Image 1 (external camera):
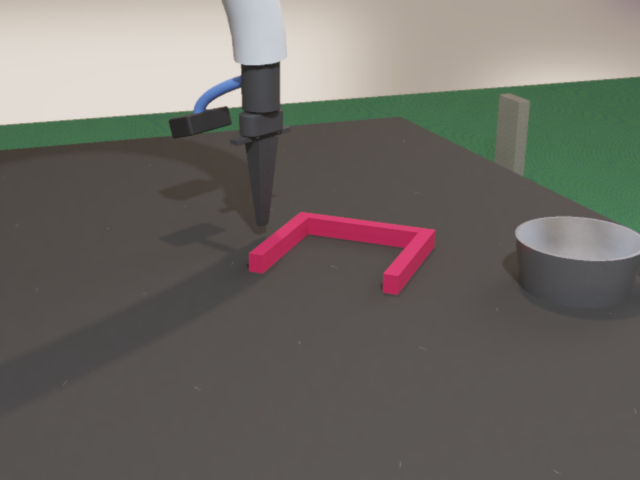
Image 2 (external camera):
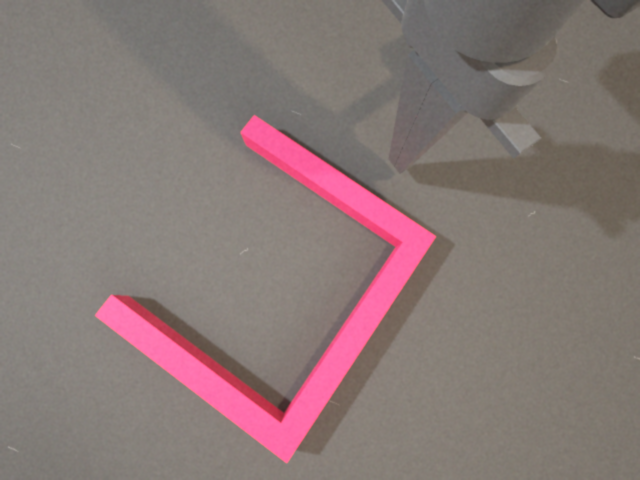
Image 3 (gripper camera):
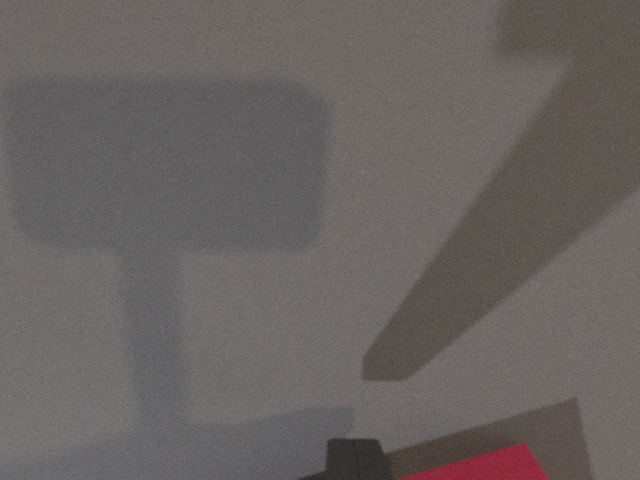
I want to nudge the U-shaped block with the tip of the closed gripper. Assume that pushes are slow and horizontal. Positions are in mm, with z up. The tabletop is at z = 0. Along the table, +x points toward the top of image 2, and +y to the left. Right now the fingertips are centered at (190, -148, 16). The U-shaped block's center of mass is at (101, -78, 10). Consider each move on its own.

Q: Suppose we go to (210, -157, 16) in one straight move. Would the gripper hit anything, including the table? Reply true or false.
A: false

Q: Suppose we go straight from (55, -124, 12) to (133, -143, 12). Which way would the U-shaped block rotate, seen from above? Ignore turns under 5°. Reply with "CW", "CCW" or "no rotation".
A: CCW

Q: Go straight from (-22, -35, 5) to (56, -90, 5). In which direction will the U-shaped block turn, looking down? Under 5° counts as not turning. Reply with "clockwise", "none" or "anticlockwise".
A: anticlockwise

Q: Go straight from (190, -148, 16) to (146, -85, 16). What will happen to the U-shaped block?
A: It slides, and turns counterclockwise by about 10° (seen from above).
